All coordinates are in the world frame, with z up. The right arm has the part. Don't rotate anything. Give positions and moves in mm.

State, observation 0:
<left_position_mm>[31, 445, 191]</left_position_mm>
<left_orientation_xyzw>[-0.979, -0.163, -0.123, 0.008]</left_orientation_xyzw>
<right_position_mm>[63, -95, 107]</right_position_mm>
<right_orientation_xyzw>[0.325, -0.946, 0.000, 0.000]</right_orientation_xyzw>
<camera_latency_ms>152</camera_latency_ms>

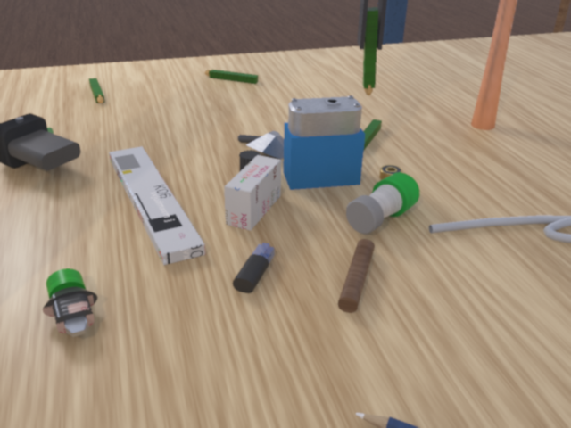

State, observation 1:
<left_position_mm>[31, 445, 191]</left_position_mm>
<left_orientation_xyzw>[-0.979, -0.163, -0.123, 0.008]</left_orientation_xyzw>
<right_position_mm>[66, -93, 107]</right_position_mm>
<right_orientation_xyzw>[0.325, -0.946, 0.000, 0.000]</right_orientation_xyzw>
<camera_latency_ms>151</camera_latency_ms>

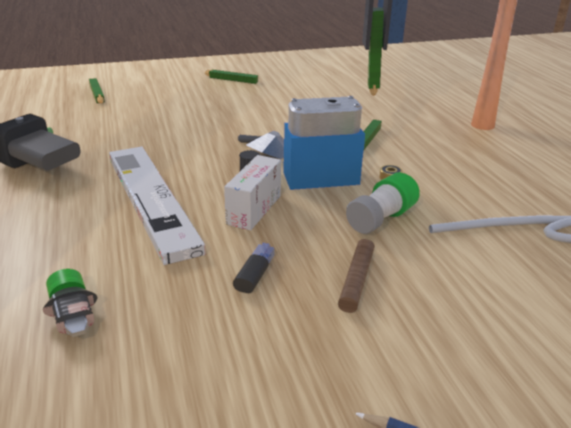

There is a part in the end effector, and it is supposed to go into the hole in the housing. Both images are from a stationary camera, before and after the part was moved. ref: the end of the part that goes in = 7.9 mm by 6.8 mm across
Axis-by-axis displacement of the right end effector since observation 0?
[3, 2, 0]
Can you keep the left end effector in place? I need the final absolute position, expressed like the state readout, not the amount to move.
[31, 445, 191]
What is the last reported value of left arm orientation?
[-0.979, -0.163, -0.123, 0.008]
